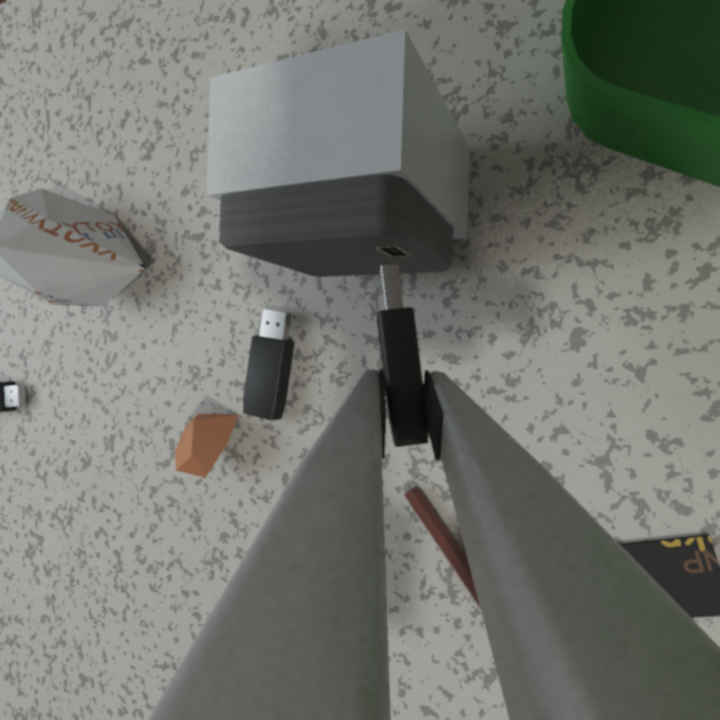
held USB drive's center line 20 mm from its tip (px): [397, 342]
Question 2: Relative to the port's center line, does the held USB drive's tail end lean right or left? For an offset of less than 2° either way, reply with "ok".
right
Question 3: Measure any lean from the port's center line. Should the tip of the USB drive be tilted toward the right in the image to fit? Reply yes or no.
yes
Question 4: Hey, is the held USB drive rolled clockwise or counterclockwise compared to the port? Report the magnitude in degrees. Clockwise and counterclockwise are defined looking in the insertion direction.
23.1° clockwise
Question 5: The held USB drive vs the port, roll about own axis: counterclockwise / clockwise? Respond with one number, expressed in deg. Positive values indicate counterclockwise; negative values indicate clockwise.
-23.1
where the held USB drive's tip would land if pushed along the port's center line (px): [389, 241]
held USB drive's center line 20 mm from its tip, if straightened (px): [386, 343]
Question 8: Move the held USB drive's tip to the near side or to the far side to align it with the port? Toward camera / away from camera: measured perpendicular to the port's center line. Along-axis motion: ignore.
far side
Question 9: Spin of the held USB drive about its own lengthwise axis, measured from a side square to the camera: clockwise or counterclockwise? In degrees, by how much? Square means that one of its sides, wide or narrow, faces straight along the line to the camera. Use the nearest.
3.4° clockwise
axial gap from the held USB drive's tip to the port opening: 7.2 mm
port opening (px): [393, 251]
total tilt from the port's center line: 9.2°
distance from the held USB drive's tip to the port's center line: 12.7 mm
